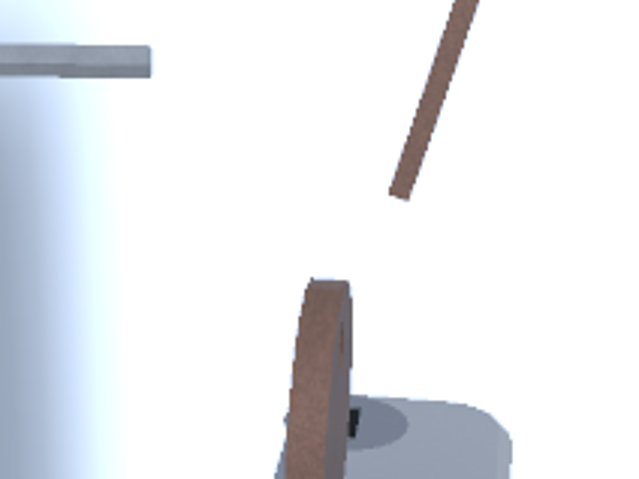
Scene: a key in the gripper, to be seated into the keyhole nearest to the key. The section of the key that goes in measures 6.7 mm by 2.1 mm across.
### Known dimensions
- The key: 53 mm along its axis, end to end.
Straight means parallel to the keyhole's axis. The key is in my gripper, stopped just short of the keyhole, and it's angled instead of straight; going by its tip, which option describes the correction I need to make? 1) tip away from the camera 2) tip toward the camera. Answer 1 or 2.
1
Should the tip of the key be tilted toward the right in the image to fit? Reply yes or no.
yes
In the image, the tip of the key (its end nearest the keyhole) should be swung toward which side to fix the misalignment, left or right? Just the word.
right
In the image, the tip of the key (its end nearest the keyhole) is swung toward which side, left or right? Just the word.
left
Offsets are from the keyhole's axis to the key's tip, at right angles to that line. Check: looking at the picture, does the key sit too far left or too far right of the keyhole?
Too far right
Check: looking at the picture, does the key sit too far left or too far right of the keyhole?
Too far right
